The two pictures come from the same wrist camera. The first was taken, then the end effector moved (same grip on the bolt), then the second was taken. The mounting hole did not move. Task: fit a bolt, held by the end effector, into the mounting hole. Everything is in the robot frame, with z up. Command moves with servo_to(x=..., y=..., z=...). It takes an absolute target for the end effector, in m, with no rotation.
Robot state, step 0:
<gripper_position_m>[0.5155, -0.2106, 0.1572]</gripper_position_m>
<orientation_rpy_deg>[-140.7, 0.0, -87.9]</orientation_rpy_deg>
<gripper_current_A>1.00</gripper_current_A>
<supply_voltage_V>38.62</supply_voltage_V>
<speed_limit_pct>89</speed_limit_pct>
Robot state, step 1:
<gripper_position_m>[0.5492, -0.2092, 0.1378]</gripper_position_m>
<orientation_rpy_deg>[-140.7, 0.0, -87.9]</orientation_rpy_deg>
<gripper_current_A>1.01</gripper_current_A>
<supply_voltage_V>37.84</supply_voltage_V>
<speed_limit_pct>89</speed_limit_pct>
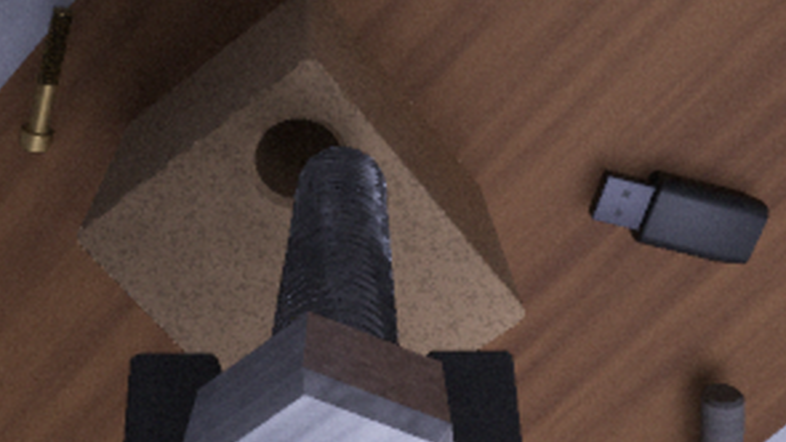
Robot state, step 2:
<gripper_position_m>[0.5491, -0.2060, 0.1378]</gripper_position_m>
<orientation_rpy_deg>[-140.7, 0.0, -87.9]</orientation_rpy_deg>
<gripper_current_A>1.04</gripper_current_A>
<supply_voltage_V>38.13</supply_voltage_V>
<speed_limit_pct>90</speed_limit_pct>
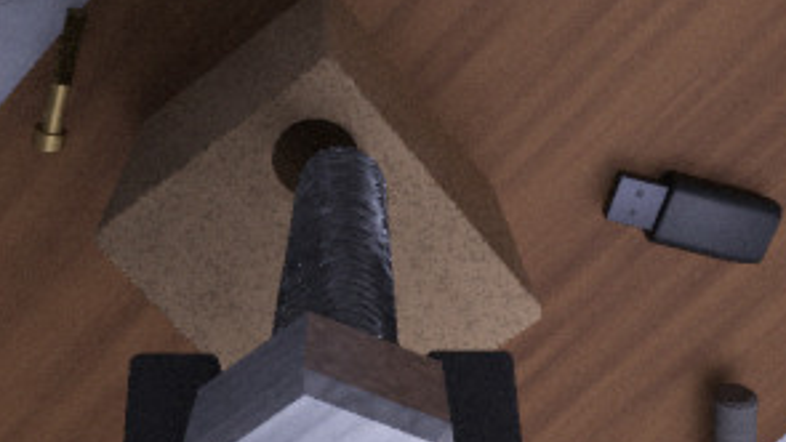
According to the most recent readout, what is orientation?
[-140.7, 0.0, -87.9]
